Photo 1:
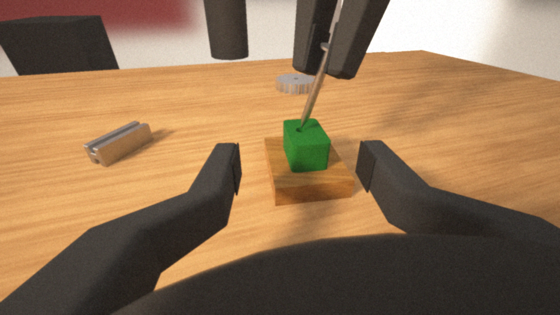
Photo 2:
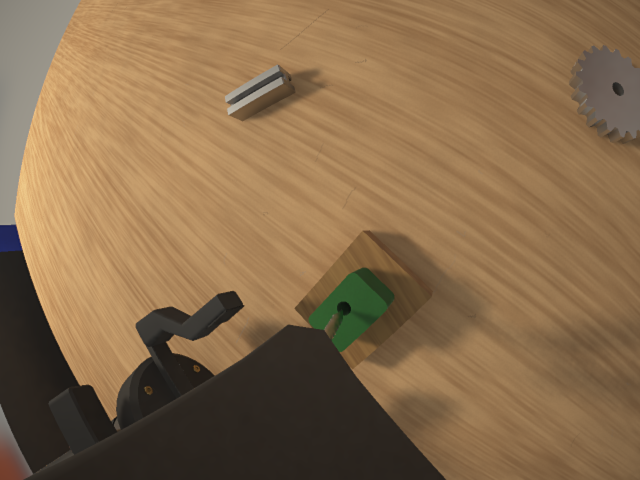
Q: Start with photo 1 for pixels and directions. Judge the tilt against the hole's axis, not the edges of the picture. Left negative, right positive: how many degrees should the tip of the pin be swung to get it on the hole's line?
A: 14°
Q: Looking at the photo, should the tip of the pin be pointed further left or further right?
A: It should be pointed further right.
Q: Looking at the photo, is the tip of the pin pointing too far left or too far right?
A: It's pointing too far left.
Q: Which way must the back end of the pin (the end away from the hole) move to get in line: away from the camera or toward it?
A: Away from the camera
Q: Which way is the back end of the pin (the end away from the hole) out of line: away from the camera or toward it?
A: Toward it
